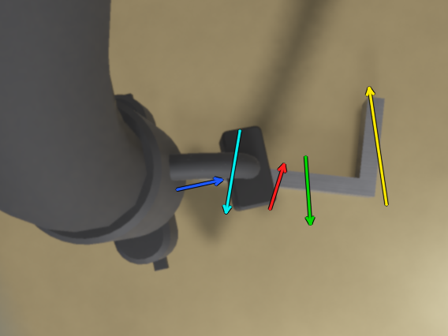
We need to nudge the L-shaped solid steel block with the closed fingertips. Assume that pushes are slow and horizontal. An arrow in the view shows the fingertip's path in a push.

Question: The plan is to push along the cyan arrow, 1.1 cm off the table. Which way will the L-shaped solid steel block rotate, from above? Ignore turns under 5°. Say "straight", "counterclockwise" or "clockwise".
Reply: counterclockwise

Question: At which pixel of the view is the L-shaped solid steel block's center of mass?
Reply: [306, 167]

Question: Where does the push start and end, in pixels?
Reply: From [239, 130] to [226, 212]
